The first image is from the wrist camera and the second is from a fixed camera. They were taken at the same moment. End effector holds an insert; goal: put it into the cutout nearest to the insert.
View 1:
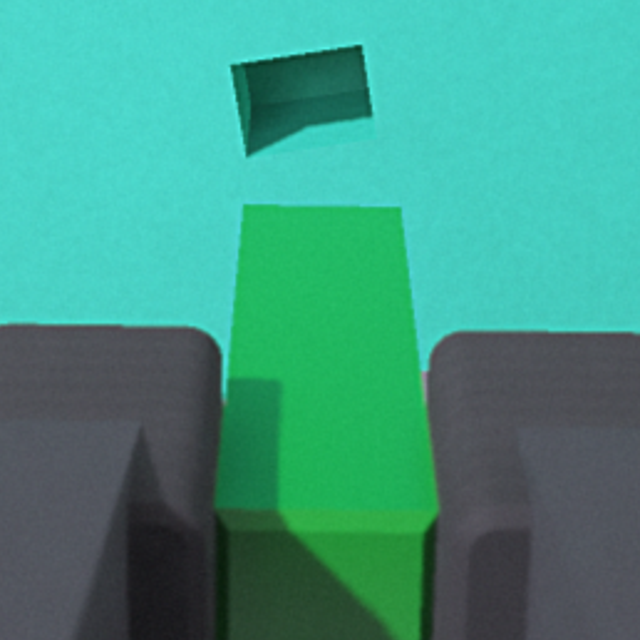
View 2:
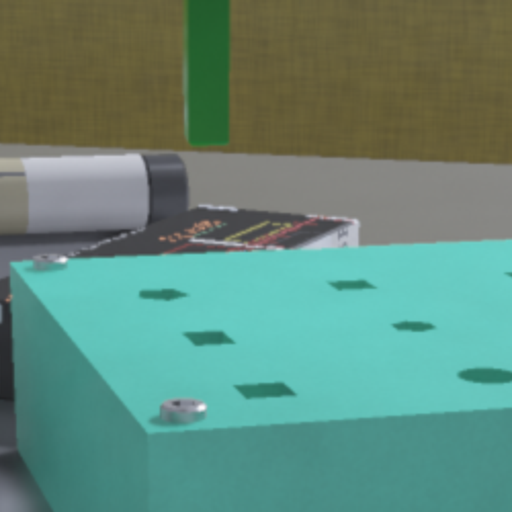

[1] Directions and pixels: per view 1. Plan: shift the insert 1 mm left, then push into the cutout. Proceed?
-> Not yet. Twist the insert 10° counterclockwise, as seen from its rear end. Then make that move, and slide it straight in.
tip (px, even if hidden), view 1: (320, 255)
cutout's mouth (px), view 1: (303, 101)
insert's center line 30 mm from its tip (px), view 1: (324, 546)
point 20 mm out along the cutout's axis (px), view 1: (302, 209)
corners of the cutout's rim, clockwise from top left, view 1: (229, 64), (362, 44), (376, 138), (246, 158)
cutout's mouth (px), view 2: (208, 338)
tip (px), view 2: (206, 142)
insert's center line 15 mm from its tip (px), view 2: (206, 22)
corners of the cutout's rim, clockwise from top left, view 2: (180, 332), (221, 330), (236, 343), (194, 346)
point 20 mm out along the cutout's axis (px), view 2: (208, 189)
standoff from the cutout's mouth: 26 mm
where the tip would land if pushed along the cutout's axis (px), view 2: (207, 339)
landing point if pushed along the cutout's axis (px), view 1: (319, 105)
